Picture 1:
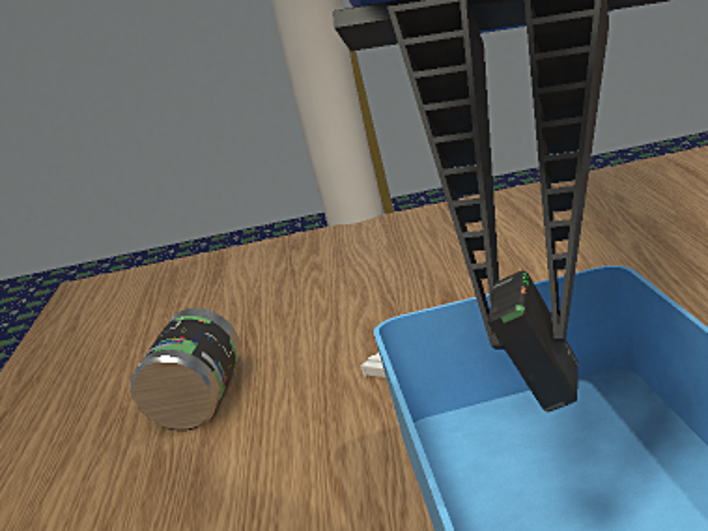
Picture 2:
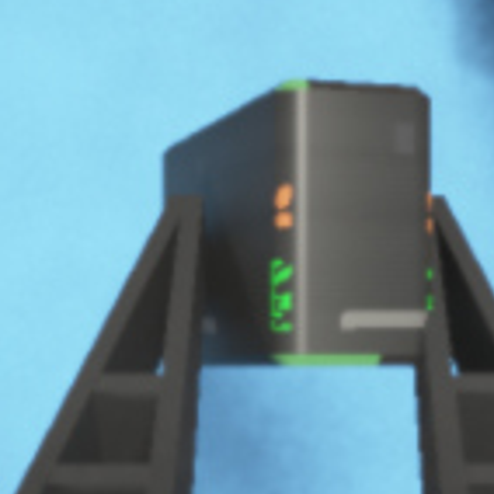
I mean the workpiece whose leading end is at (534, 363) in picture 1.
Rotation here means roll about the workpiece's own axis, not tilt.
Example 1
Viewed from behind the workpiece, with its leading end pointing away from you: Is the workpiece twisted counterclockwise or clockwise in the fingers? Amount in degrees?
Clockwise, 19°

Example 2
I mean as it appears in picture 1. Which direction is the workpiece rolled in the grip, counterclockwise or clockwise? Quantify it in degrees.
Counterclockwise, 19°
